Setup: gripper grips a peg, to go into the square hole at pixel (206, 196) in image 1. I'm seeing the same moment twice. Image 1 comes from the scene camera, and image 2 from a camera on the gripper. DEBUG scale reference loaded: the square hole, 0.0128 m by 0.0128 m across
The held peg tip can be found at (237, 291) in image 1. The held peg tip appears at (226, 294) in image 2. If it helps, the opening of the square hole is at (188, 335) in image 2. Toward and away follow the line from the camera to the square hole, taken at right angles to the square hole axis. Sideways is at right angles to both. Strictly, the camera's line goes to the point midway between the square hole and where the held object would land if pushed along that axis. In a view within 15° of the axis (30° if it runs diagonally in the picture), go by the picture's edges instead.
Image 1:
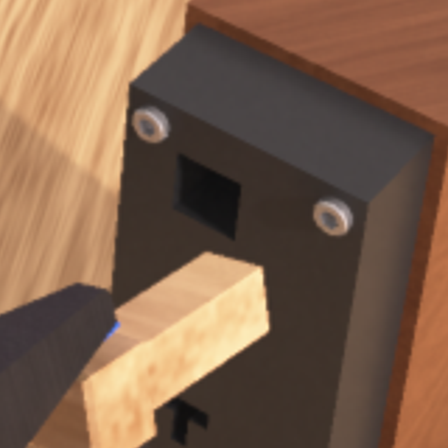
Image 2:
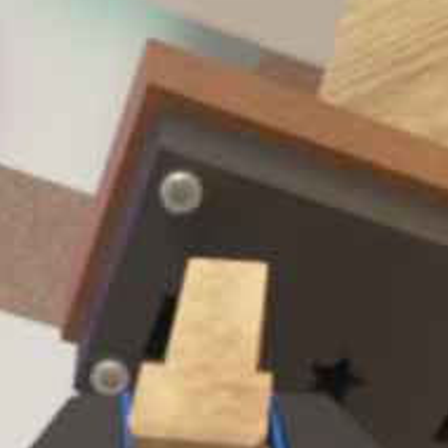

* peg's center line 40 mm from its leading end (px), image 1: (74, 399)
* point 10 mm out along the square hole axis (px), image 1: (173, 228)
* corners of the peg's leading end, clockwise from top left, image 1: (206, 252), (261, 267), (268, 330), (214, 314)
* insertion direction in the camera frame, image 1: [0.62, -0.43, 0.65]
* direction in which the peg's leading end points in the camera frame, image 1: [0.70, -0.29, 0.65]
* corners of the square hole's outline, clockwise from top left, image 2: (165, 292), (237, 315), (209, 376), (140, 355)
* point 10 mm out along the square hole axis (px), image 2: (190, 365)
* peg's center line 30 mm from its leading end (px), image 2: (206, 412)
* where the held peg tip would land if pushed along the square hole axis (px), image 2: (220, 249)
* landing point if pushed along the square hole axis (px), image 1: (290, 237)

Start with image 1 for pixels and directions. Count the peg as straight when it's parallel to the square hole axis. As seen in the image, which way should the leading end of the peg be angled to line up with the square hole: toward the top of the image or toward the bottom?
top

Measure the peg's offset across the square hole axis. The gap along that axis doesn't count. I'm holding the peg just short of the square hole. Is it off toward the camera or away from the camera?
It's off toward the camera.

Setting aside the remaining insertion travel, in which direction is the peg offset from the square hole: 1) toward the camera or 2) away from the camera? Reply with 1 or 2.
1

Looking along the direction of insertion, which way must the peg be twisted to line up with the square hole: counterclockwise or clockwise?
clockwise

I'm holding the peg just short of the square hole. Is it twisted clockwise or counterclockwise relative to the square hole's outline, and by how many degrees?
Counterclockwise, 19 degrees.

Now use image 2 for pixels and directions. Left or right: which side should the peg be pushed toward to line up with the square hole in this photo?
left

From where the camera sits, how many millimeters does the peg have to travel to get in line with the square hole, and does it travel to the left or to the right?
6.8 mm, to the left
